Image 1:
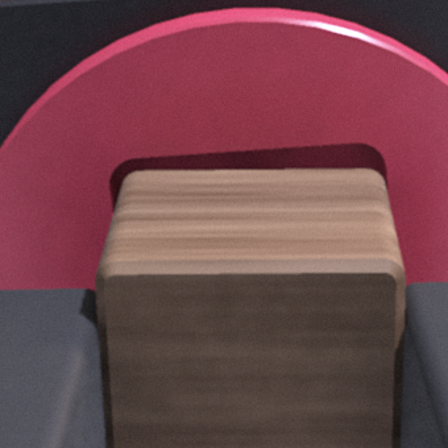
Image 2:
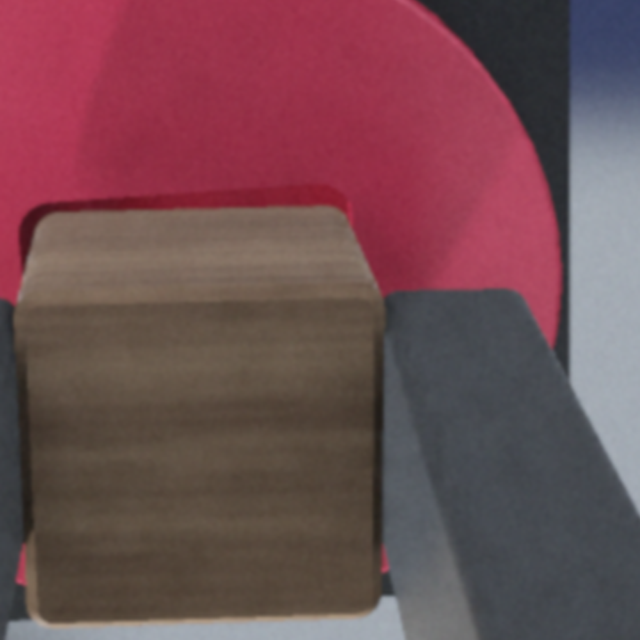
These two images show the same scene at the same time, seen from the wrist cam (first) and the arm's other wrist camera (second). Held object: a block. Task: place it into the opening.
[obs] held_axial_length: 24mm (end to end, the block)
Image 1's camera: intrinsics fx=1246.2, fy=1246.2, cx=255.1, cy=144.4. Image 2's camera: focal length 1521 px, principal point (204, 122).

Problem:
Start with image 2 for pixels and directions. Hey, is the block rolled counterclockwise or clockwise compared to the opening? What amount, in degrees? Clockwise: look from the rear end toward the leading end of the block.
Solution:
clockwise, 3 degrees
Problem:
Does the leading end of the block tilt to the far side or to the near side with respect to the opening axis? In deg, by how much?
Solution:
far side, 4 degrees
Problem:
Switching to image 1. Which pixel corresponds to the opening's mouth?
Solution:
(255, 280)
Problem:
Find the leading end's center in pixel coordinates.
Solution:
(255, 284)
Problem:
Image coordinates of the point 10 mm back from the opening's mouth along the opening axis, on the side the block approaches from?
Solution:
(256, 317)
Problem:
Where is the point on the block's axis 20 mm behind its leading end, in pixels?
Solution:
(252, 379)
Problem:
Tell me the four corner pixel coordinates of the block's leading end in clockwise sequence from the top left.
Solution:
(130, 175), (376, 173), (371, 386), (142, 388)
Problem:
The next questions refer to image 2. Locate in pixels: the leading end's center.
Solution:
(194, 354)
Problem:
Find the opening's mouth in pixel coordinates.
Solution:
(194, 347)
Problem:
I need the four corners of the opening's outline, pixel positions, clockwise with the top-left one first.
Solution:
(14, 204), (351, 181), (364, 481), (47, 502)
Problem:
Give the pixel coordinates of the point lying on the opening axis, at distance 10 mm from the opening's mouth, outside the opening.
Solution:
(194, 396)
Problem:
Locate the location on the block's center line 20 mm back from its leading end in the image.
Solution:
(201, 444)
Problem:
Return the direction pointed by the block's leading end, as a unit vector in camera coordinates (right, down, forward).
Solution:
[-0.03, -0.21, 0.98]
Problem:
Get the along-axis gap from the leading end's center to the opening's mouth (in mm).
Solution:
1.4 mm
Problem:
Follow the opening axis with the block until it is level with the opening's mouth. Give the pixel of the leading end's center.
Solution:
(194, 347)
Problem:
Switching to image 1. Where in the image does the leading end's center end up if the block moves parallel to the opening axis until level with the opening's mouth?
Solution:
(254, 279)
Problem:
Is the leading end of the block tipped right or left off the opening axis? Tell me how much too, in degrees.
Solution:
right, 1 degree
